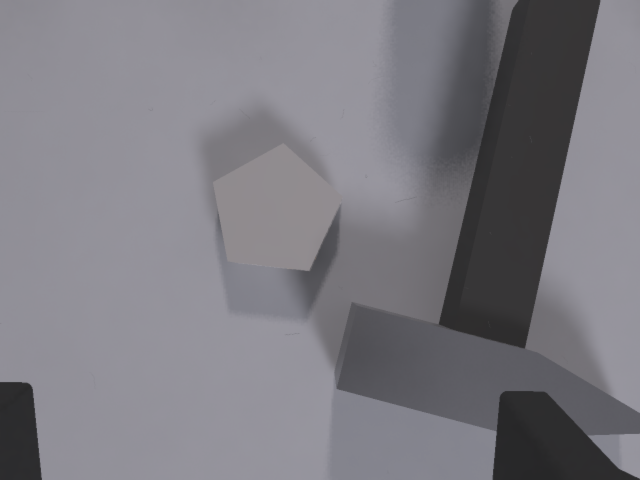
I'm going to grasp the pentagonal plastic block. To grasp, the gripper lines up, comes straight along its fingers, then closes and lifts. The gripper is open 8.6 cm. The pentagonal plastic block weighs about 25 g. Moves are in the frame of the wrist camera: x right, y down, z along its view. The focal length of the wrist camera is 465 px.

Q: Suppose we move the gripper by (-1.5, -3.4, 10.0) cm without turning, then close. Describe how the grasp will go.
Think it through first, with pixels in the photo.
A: Open fingertips: (152, 253) and (364, 257)
Their height above the table: 1.3 cm
Way in: clear.
The fingers overlap it by 0.4 cm from their tips.
They meet a corner or a slope.
That's too steep for friction to hold.
Answer: It slips out of the fingers as they lift.

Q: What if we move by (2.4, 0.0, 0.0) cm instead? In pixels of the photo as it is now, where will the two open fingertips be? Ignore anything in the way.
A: (165, 446) and (619, 454)

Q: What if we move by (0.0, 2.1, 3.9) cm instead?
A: (126, 459) and (439, 465)
